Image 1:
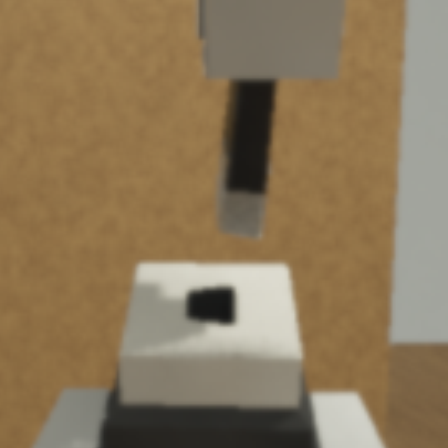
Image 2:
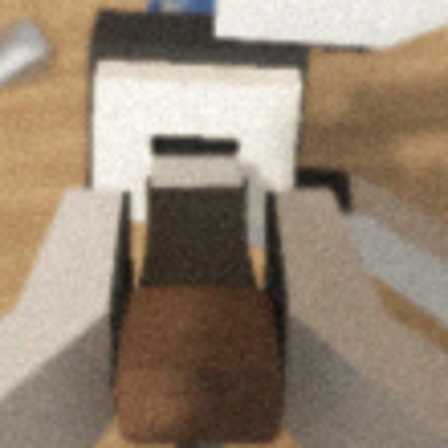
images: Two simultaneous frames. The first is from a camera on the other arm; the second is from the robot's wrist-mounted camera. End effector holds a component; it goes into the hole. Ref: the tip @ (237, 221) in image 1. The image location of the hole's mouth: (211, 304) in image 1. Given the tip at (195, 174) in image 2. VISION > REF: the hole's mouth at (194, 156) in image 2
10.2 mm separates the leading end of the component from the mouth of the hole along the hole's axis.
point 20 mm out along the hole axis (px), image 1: (214, 134)
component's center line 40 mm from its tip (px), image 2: (198, 362)
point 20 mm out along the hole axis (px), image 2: (193, 238)
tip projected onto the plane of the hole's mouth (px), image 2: (196, 137)
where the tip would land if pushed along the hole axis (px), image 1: (234, 305)

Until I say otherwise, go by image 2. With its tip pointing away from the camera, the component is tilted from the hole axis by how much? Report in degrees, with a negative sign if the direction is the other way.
+4

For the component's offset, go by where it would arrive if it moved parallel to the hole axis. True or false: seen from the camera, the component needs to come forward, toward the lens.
False

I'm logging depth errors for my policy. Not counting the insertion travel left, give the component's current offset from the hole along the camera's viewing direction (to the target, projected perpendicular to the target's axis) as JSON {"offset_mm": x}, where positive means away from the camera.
{"offset_mm": -3}

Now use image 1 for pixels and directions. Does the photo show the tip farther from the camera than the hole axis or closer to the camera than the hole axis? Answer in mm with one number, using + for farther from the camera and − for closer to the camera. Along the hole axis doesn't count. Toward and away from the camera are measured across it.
0

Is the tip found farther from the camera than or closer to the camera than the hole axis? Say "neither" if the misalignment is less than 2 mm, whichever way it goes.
neither
